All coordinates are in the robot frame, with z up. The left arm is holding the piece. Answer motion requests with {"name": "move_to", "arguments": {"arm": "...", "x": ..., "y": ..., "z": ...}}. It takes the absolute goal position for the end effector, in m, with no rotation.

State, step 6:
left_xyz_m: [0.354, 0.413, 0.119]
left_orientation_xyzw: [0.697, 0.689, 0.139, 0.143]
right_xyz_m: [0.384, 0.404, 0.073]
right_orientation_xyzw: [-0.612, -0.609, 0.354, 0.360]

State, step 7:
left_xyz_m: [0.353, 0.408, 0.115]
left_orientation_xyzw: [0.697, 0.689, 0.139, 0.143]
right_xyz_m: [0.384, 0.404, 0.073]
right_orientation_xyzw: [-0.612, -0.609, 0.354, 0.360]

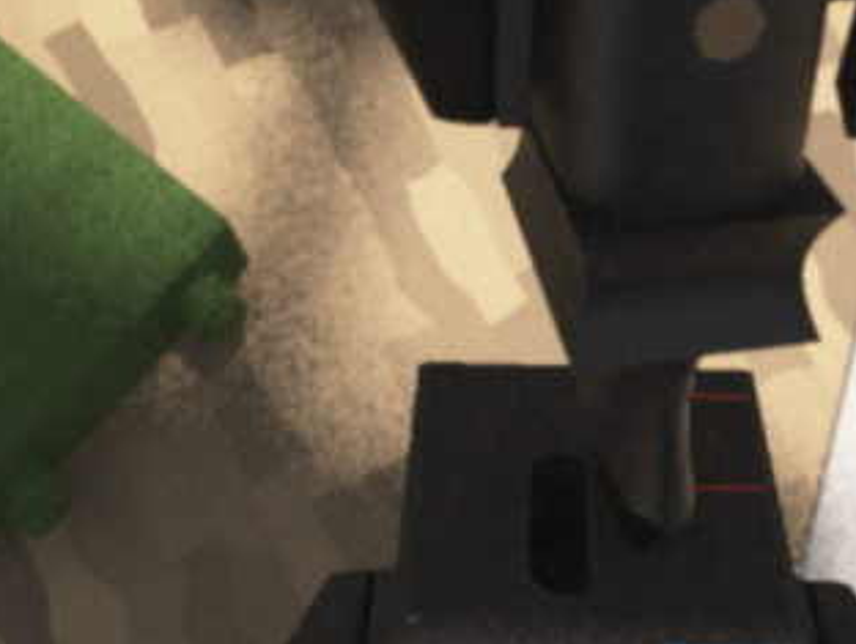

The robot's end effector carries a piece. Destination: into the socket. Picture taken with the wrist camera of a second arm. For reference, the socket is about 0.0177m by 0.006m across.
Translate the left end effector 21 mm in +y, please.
{"name": "move_to", "arguments": {"arm": "left", "x": 0.353, "y": 0.429, "z": 0.115}}
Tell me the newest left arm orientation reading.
[0.697, 0.689, 0.139, 0.143]
